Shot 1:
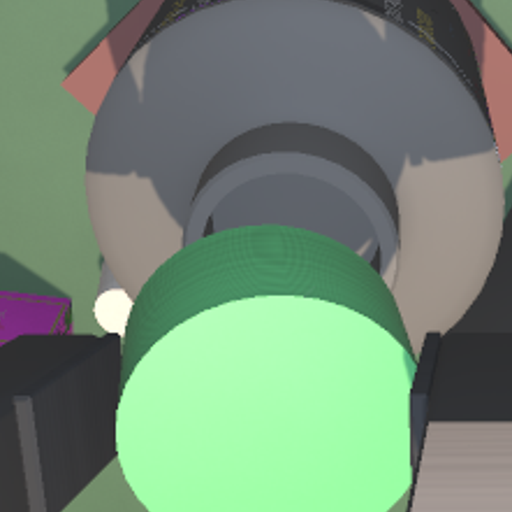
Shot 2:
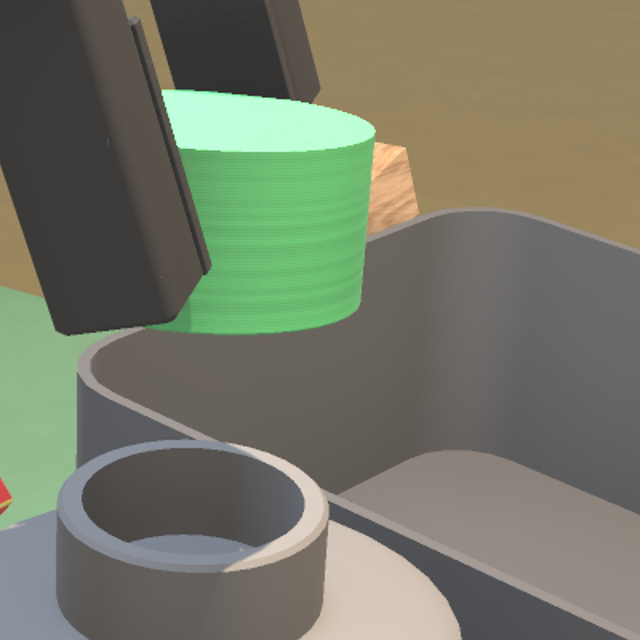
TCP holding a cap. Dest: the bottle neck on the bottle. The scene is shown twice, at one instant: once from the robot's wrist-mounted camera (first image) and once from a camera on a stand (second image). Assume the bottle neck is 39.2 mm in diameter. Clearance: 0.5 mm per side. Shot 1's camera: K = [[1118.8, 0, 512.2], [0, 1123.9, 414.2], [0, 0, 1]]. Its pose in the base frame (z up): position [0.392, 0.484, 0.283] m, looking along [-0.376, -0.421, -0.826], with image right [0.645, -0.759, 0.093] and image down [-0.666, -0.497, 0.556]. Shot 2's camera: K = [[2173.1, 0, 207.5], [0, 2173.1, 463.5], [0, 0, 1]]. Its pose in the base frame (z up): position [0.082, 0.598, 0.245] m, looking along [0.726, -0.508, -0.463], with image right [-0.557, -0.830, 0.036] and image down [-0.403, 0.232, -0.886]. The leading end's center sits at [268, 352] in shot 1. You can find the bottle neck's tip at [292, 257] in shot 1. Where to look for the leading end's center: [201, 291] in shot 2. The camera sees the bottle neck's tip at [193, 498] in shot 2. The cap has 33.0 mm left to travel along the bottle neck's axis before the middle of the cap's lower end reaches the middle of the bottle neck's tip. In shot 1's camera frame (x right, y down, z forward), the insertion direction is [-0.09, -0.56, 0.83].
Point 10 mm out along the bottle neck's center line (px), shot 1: [288, 282]
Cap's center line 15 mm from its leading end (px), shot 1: [274, 402]
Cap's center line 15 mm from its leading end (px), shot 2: [208, 182]
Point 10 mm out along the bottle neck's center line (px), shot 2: [195, 436]
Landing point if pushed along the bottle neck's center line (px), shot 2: [193, 504]
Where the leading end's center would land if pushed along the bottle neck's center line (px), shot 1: [284, 259]
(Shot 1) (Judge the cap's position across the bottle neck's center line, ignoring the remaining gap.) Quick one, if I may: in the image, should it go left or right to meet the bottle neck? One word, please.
right
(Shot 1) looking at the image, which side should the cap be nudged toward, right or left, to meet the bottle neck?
right
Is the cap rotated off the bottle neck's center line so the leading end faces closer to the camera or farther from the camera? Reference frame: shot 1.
Farther
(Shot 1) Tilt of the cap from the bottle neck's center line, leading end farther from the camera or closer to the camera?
Farther
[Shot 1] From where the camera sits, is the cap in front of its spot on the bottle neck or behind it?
behind
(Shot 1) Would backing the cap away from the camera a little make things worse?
Yes
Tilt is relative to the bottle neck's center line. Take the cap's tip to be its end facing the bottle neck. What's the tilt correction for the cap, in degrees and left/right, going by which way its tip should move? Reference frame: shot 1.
8° right
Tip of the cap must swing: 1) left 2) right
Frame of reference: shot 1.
2
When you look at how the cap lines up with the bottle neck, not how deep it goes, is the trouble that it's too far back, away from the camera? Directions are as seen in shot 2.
No
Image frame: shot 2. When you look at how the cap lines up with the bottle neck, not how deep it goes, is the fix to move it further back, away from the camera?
Yes
